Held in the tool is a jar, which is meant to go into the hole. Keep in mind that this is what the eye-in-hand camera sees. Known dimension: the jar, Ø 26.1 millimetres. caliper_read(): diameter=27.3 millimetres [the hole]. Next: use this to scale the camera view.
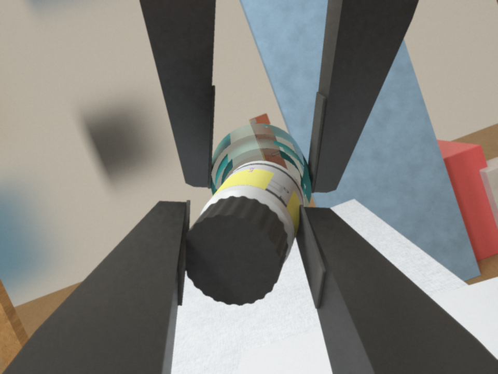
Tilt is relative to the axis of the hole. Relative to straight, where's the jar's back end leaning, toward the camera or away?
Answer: It's leaning toward the camera.
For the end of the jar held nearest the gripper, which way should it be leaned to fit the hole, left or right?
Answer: right
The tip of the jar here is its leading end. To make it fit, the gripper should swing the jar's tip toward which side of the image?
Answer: Left
